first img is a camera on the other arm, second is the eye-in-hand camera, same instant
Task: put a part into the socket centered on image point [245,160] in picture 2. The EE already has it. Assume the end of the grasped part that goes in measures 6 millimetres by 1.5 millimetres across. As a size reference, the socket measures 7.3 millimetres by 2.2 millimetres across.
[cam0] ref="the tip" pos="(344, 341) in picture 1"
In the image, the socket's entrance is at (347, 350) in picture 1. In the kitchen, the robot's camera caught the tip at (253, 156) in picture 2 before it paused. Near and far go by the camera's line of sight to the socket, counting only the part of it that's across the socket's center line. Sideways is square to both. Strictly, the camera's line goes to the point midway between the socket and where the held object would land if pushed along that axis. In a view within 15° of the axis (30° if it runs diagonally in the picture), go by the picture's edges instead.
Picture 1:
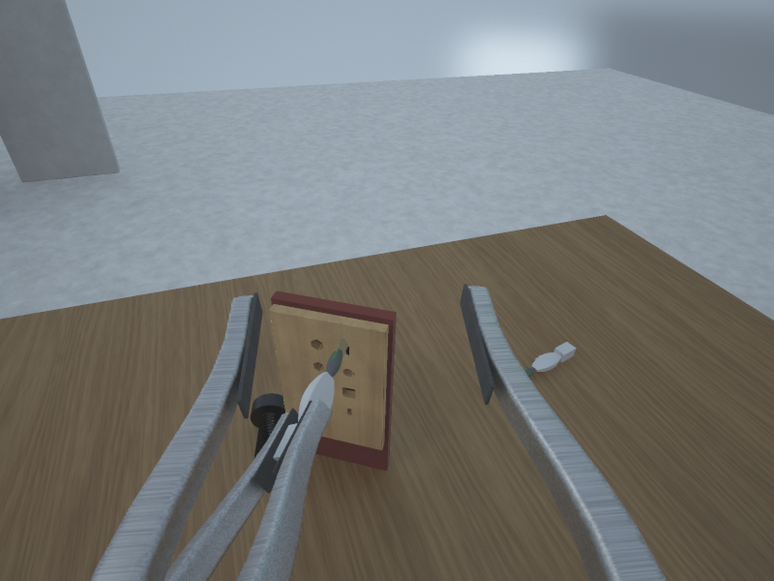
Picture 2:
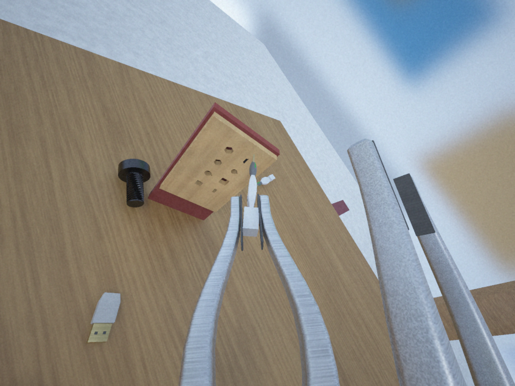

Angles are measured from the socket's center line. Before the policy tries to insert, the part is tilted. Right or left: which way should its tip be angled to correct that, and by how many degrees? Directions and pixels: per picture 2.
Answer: Left, 3 degrees

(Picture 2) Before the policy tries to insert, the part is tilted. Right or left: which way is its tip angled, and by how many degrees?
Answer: Right, 3 degrees

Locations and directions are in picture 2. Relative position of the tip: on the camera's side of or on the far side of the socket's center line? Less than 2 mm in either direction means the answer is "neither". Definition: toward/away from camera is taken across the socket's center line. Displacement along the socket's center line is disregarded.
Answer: Camera's side

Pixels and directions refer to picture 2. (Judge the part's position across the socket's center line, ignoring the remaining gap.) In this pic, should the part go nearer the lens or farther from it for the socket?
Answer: Farther

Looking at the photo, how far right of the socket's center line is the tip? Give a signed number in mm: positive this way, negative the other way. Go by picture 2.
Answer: 7.4

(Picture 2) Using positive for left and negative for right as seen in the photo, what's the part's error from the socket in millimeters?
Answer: -7.4 mm

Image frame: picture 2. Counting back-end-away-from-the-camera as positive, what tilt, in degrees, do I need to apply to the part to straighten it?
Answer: -3 degrees

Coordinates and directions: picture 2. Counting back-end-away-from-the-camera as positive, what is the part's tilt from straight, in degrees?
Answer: 3 degrees

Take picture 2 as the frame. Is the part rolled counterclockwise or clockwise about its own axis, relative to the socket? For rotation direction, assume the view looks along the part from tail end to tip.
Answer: Counterclockwise

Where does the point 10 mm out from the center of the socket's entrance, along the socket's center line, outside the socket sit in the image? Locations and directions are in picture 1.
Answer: (341, 363)

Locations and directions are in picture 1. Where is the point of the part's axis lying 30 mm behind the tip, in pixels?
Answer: (325, 383)

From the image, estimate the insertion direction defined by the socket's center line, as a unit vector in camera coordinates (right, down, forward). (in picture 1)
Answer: [0.24, -0.57, 0.79]

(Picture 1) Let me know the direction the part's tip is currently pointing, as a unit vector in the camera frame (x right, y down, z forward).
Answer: [0.25, -0.62, 0.75]

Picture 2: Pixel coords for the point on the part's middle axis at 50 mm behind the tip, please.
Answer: (251, 202)

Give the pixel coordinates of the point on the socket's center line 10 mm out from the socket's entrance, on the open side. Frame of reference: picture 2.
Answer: (245, 168)

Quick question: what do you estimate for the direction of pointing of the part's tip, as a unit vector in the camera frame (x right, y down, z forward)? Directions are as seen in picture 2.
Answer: [0.01, -0.79, 0.62]

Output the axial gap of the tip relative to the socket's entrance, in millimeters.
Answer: 4.6 mm

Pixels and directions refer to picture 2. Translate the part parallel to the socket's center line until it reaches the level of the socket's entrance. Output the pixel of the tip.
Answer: (253, 153)

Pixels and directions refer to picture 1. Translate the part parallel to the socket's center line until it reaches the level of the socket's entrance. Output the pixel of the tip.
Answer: (347, 335)

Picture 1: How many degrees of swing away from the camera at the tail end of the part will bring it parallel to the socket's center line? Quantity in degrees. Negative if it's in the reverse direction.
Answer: -4
